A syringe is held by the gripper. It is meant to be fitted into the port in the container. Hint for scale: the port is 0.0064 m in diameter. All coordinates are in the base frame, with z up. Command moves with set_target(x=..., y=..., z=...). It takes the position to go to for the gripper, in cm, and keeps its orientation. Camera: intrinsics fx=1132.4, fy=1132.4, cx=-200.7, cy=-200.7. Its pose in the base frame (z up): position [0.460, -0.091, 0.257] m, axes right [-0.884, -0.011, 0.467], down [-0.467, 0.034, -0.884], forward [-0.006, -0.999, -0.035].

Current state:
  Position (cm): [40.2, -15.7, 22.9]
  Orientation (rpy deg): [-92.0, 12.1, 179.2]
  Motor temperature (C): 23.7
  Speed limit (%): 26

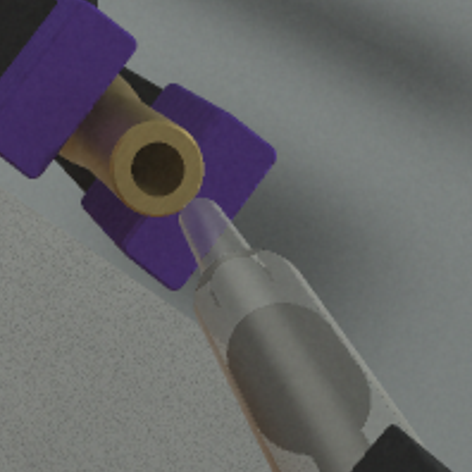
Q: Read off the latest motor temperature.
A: 23.7 C
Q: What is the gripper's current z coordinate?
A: 22.9
